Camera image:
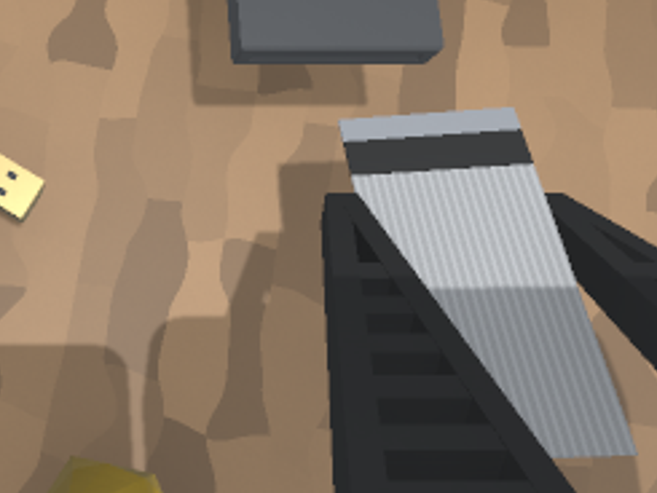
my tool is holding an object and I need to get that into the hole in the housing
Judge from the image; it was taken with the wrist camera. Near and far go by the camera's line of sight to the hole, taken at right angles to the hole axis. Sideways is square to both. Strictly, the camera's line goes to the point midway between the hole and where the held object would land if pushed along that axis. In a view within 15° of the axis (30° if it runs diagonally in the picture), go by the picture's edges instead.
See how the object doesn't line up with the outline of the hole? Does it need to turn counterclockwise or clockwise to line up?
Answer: clockwise
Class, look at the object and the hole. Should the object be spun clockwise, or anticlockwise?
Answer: clockwise
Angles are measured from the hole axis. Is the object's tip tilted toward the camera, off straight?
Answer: No.
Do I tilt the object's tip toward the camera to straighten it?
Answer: Yes.
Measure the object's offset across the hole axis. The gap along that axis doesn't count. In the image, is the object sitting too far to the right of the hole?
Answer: Yes
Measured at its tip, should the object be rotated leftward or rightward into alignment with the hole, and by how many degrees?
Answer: Rightward, 6°
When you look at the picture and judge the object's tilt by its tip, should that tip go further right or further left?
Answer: The tip should go further right.
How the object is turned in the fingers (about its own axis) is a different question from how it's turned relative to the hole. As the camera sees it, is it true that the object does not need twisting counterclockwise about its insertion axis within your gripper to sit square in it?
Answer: Yes
